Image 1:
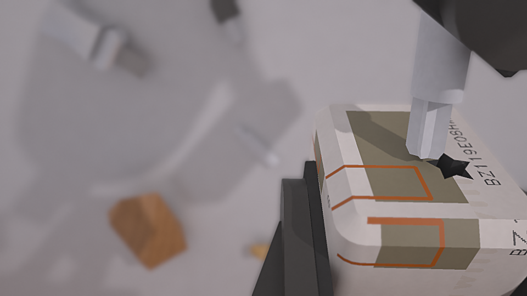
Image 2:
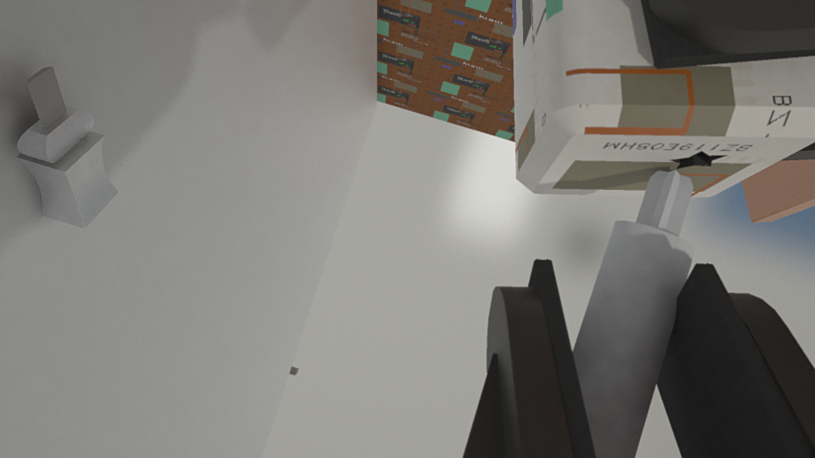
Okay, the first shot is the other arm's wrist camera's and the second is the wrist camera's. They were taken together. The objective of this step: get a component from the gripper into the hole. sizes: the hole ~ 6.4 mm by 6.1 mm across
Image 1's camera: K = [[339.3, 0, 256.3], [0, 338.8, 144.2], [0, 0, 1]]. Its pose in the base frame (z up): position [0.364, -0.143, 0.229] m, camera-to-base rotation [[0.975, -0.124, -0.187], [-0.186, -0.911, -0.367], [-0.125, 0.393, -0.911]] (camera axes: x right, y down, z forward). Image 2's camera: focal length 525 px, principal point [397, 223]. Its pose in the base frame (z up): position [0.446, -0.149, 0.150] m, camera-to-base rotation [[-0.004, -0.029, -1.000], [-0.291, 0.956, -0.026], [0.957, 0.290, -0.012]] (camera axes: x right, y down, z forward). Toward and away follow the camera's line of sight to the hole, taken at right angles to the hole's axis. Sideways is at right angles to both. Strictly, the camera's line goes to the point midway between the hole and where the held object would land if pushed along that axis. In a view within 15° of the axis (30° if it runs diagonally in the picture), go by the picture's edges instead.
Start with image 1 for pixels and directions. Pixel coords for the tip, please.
[424, 155]
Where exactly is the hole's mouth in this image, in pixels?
[450, 166]
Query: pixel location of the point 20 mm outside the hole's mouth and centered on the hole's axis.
[515, 26]
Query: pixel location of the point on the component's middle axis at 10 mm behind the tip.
[435, 86]
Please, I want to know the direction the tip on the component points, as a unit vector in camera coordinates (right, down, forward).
[0.00, 0.95, 0.30]
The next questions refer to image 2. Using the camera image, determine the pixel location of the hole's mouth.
[696, 160]
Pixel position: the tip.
[673, 176]
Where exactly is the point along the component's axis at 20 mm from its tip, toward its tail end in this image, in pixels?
[627, 321]
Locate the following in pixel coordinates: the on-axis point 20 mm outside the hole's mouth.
[714, 326]
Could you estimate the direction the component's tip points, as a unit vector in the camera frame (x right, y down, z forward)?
[0.38, -0.90, 0.20]
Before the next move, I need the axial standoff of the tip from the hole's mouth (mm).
0.8
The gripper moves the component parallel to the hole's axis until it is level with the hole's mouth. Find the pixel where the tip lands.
[672, 169]
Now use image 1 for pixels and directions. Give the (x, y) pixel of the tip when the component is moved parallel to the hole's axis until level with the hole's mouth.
[422, 159]
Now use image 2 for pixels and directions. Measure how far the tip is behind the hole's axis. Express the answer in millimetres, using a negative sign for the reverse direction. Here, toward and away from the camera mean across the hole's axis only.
2.5
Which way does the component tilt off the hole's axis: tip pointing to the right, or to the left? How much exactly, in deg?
18.1 deg right
